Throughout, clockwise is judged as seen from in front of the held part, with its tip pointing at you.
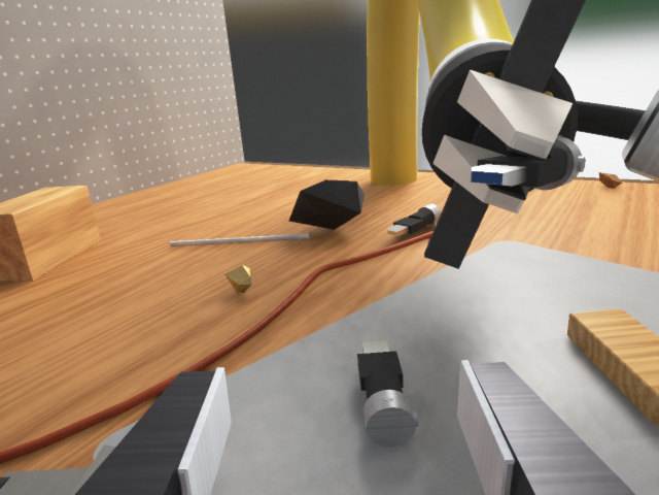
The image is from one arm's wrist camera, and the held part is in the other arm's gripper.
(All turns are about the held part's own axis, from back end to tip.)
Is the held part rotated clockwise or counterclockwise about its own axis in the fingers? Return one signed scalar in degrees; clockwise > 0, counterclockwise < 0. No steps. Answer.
-21
